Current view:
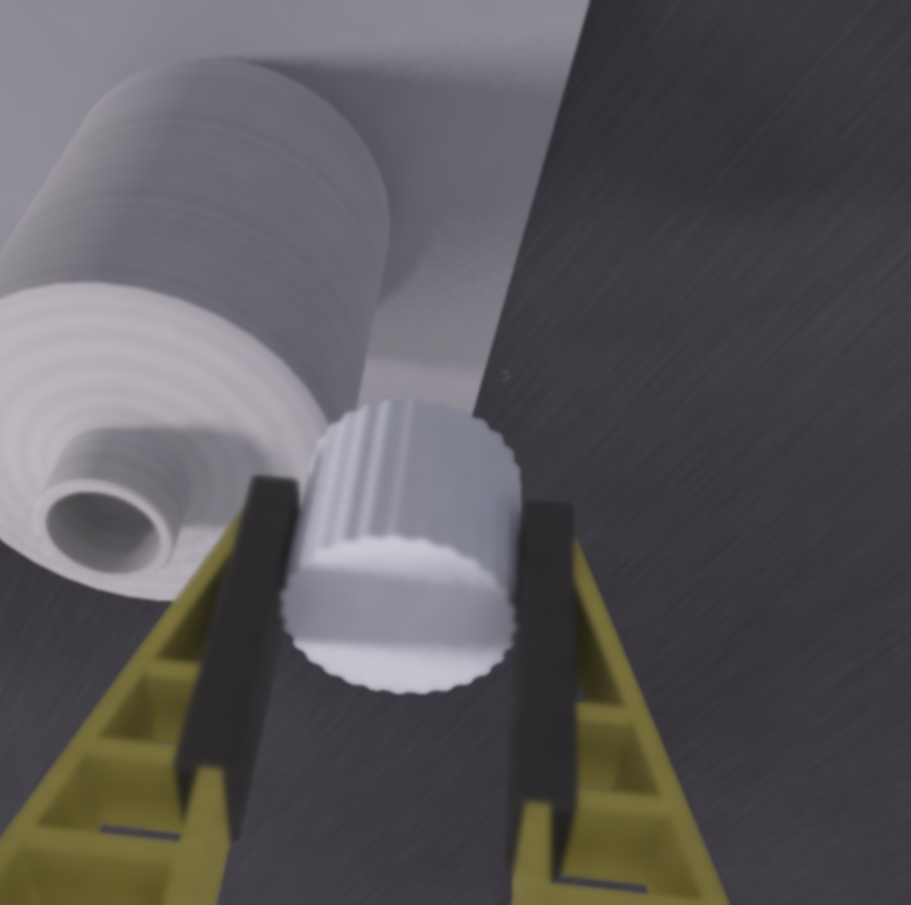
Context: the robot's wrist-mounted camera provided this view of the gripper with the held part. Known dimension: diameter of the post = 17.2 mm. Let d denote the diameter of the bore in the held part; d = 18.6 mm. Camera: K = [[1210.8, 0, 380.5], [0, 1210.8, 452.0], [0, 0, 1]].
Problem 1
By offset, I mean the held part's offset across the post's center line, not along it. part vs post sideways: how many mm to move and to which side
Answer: 33.1 mm, left
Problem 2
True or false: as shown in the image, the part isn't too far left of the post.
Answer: True
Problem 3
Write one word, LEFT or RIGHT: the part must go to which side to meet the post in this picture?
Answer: LEFT
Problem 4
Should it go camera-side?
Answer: No.
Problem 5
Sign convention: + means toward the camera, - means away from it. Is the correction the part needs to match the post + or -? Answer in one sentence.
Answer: The correction is -.
